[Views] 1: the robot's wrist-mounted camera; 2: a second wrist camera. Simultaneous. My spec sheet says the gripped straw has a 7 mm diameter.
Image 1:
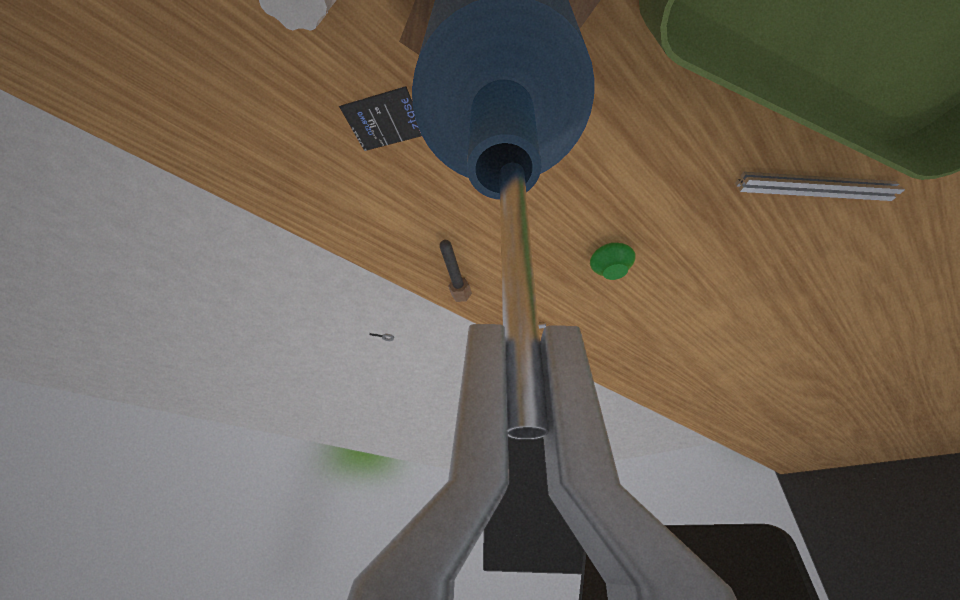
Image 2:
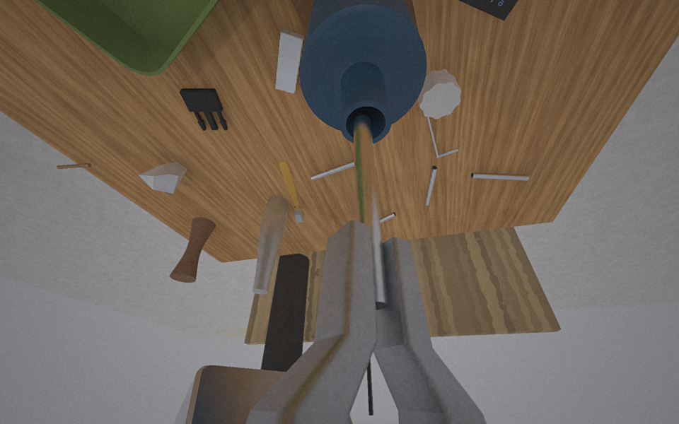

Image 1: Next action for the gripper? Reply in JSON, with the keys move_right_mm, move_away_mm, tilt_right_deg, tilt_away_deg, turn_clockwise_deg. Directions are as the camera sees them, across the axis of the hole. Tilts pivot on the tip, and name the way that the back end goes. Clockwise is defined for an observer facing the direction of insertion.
{"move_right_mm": -2.1, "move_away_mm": -0.7, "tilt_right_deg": 0, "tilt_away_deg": 0, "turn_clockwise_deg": 0}
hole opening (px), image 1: (503, 169)
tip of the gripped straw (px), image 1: (511, 173)
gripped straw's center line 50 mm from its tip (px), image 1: (520, 327)
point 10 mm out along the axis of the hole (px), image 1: (504, 192)
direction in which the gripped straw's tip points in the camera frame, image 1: [0.02, -0.80, 0.59]
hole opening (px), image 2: (365, 124)
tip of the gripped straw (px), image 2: (362, 122)
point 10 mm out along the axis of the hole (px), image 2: (366, 140)
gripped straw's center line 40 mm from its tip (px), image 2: (366, 202)
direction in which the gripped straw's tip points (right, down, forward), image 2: [0.02, -0.80, 0.59]
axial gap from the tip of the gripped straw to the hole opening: 1.2 mm
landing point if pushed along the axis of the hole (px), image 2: (361, 121)
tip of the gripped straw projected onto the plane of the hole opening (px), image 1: (511, 171)
